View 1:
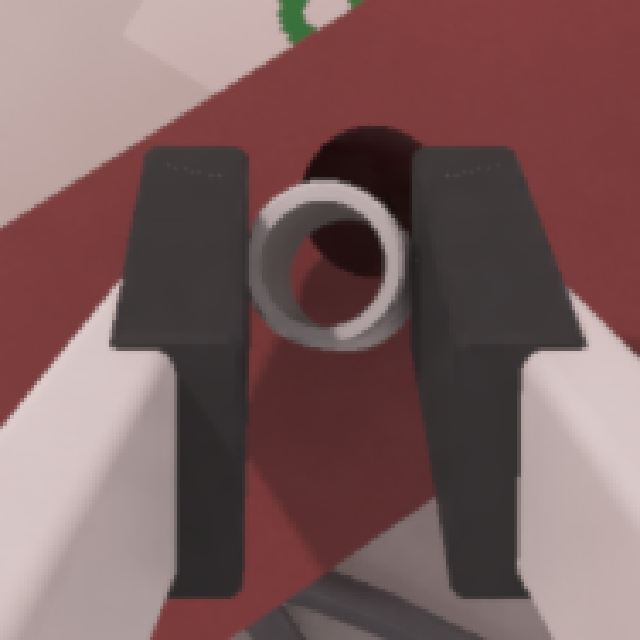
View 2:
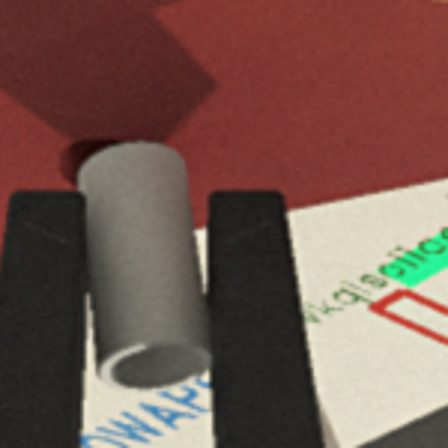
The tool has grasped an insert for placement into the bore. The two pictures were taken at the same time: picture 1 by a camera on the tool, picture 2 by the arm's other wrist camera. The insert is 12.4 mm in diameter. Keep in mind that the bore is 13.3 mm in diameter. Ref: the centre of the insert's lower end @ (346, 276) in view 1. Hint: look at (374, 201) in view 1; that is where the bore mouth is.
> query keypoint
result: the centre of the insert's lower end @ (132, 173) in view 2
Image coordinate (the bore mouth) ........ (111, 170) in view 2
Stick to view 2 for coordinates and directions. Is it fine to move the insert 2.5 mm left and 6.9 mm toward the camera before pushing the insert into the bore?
Not yet. That move goes the wrong way. Swing the insert's rear end 14° left, pivoting on its leading end. Shift the insert 2.5 mm left and 6.9 mm away from the camera. Then push it straight in.
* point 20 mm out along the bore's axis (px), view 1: (421, 184)
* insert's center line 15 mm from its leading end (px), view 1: (331, 268)
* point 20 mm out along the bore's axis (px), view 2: (82, 330)
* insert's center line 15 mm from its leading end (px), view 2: (147, 297)
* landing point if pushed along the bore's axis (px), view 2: (137, 142)
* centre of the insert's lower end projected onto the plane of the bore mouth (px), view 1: (338, 277)
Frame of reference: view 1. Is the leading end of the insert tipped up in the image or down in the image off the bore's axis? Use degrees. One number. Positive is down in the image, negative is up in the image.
0
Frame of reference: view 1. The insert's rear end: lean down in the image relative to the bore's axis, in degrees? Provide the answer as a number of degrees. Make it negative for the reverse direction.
0
